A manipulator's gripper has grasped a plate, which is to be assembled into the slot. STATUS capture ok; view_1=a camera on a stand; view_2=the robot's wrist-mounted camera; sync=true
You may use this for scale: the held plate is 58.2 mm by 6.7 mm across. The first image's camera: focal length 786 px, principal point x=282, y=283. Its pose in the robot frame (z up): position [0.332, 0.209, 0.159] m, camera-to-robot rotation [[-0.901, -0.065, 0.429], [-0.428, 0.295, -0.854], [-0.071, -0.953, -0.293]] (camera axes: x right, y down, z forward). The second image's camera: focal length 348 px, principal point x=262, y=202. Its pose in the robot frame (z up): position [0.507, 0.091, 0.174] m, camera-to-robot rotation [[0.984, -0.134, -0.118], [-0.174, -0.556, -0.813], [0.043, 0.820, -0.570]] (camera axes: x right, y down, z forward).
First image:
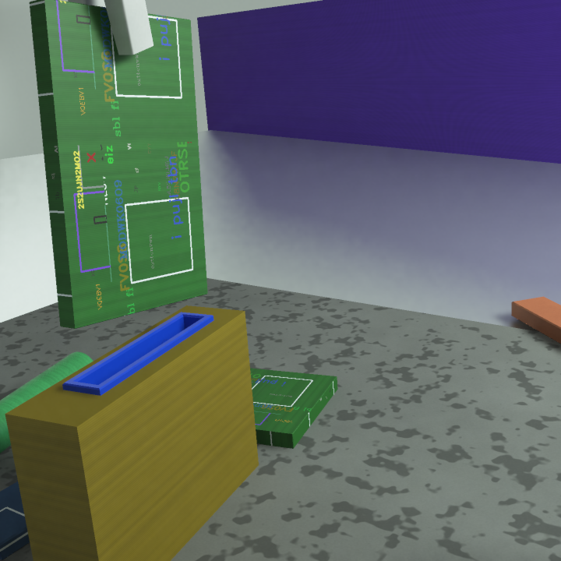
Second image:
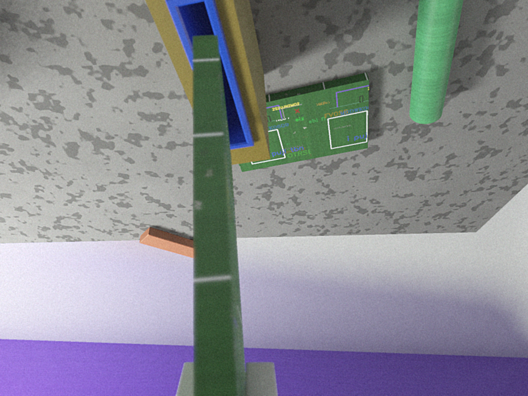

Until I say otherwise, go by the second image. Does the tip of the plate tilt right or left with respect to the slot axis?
left
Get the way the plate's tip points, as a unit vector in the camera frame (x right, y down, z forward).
[-0.10, -0.88, 0.47]
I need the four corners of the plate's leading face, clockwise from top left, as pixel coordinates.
x=192, y=35, x=217, y=34, x=231, y=159, x=215, y=160
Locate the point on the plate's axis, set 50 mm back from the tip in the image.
x=222, y=247
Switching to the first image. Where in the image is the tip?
x=140, y=309
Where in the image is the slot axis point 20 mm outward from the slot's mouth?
x=137, y=287
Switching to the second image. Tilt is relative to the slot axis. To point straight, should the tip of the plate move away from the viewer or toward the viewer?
away
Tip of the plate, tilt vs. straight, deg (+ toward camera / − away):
6°
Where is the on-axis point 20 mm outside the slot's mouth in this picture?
x=216, y=126
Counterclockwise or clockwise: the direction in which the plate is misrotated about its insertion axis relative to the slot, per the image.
clockwise
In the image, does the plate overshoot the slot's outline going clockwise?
Yes.
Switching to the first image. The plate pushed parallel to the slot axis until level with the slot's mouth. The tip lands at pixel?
x=145, y=346
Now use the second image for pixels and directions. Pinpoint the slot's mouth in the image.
x=218, y=88
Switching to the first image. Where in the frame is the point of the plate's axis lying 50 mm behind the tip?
x=127, y=152
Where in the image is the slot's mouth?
x=145, y=345
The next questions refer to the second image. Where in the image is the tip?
x=216, y=110
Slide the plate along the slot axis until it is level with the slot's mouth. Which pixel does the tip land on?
x=217, y=87
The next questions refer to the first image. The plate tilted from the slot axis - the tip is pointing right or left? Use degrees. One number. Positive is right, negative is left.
-3
